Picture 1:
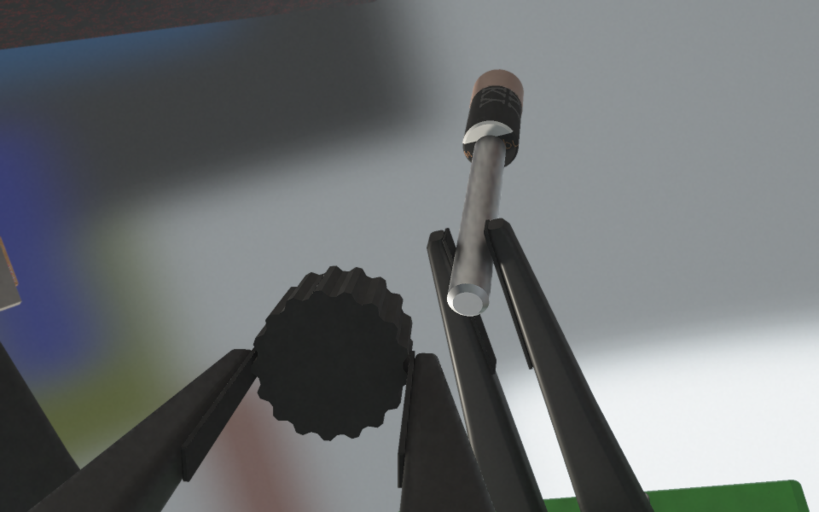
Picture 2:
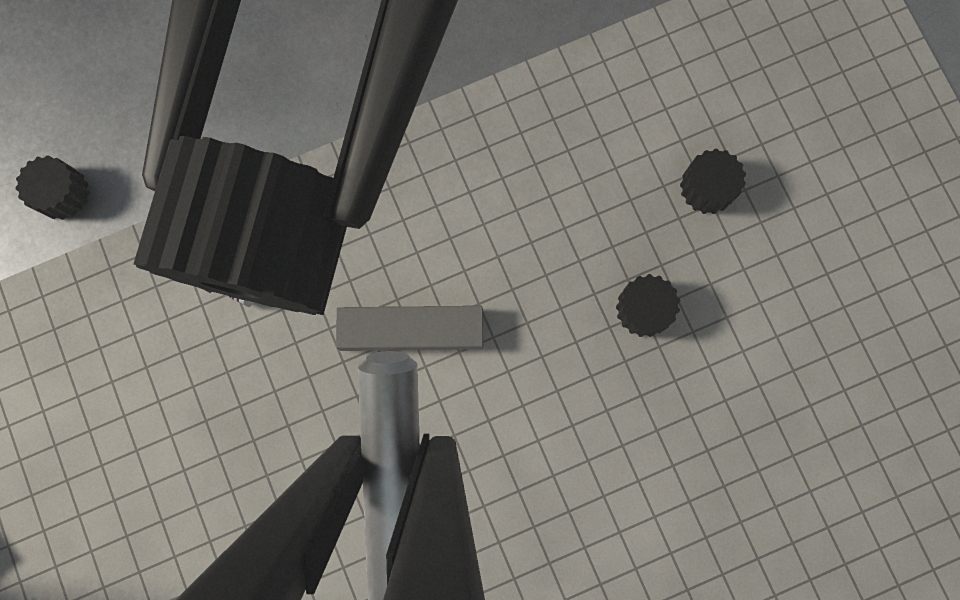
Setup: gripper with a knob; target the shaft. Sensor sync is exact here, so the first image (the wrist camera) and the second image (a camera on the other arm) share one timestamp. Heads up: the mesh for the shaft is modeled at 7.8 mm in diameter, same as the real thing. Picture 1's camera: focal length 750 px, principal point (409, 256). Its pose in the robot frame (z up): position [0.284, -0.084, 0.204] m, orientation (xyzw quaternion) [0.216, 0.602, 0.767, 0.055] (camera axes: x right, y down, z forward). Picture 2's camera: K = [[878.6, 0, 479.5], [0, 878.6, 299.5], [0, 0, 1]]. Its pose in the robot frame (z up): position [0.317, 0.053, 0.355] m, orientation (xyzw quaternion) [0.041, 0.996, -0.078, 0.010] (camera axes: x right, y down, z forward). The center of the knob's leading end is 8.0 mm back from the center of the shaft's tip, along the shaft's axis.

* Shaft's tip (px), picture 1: (467, 304)
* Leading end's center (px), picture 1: (343, 333)
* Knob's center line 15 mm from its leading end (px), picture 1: (331, 363)
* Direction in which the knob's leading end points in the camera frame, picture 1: [0.04, -0.22, 0.98]
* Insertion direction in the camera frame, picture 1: [0.15, -0.59, 0.79]
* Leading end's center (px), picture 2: (231, 290)
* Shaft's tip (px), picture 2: (387, 357)
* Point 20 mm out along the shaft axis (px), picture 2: (381, 204)
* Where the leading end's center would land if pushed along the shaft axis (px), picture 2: (235, 347)
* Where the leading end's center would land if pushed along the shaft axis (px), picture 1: (352, 305)
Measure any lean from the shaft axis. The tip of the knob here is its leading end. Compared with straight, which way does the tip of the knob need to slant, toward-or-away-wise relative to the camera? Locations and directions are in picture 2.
Away from the camera
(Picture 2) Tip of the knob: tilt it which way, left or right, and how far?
18° to the right
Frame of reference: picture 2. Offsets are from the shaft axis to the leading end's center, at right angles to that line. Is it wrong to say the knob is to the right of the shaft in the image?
Yes
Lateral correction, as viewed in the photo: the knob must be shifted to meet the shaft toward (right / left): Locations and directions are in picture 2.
Right
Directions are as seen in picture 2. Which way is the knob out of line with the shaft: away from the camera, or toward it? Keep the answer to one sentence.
It is out of line away from the camera.
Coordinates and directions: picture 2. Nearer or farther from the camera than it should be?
farther
